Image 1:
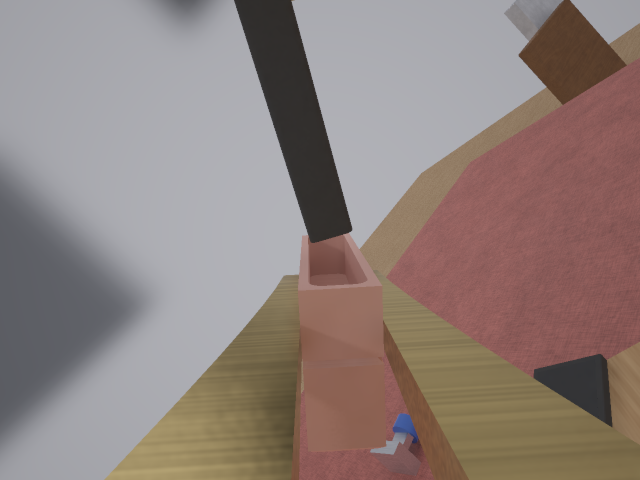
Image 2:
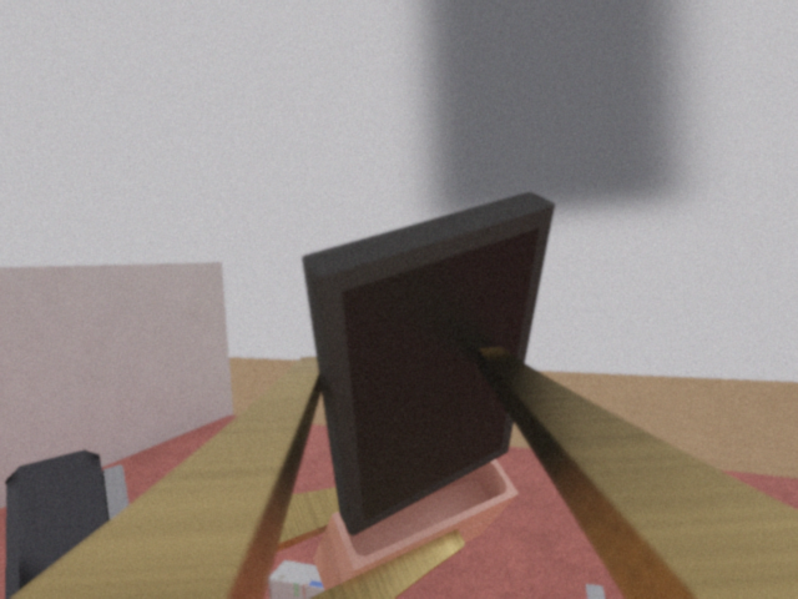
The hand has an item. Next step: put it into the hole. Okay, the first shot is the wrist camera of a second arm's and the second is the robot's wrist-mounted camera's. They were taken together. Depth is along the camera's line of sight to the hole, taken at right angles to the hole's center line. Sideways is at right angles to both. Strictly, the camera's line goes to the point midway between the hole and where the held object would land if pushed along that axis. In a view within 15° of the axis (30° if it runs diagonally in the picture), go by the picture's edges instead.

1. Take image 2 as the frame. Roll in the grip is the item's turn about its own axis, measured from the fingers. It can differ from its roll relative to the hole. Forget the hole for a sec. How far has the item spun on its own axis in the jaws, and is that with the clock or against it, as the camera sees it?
26 degrees against the clock

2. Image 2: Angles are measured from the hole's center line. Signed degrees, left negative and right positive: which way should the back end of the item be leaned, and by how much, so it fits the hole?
+17°

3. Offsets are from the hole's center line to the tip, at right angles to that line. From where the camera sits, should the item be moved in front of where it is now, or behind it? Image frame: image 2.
behind

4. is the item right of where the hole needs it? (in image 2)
no

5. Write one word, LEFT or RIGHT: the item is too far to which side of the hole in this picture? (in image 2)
LEFT
